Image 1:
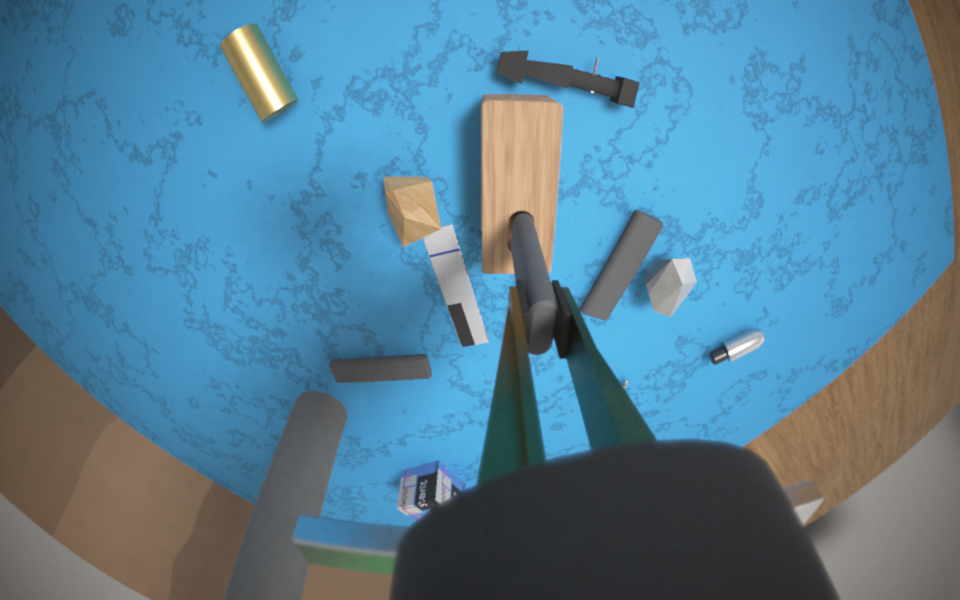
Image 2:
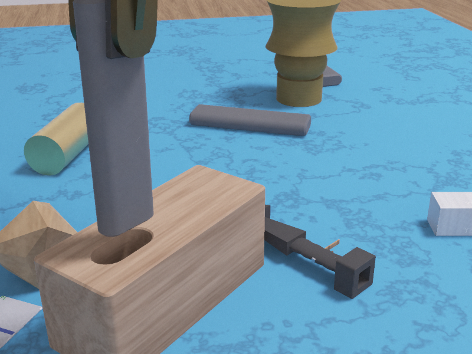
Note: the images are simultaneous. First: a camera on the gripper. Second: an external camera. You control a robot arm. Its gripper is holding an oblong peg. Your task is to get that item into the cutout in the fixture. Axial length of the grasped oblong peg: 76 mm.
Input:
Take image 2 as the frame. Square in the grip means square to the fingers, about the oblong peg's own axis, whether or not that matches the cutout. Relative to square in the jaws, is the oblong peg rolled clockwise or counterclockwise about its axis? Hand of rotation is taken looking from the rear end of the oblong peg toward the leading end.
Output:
Clockwise
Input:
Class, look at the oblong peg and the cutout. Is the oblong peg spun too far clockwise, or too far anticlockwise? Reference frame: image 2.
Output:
clockwise
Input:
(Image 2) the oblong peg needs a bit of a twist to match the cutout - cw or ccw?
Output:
ccw
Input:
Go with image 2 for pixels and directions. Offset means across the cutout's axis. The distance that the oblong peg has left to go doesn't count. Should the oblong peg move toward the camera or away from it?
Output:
toward
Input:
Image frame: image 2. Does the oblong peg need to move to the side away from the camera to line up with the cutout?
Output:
No
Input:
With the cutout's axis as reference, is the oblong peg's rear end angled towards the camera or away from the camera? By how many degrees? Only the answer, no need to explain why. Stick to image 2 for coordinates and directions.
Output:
Away, 1 degree
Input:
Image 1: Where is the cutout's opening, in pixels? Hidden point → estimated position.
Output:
x=520, y=234
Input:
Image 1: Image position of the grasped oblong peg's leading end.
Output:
x=521, y=233
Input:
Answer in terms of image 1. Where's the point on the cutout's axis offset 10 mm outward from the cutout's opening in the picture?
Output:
x=522, y=243
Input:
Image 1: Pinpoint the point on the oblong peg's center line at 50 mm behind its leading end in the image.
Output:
x=532, y=288
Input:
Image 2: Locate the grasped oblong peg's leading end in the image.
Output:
x=126, y=224
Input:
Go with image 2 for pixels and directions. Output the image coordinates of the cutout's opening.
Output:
x=121, y=244
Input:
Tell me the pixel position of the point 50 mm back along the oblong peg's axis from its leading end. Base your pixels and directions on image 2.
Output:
x=114, y=82
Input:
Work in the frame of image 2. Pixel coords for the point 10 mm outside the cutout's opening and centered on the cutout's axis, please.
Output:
x=119, y=219
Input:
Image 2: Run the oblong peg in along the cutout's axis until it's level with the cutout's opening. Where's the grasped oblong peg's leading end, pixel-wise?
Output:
x=128, y=240
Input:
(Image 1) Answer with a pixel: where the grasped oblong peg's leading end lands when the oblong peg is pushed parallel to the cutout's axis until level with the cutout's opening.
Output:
x=520, y=228
